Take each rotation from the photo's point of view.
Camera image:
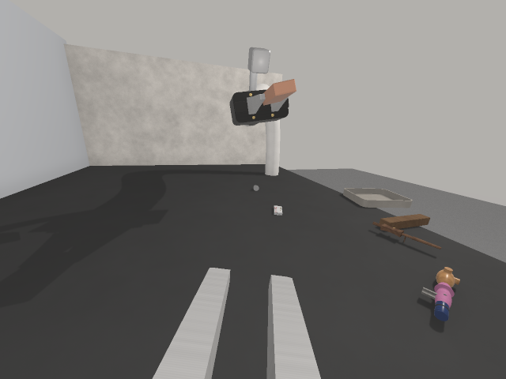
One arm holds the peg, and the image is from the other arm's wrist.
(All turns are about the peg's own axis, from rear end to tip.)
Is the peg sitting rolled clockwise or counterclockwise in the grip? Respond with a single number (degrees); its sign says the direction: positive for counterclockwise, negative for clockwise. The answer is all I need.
6
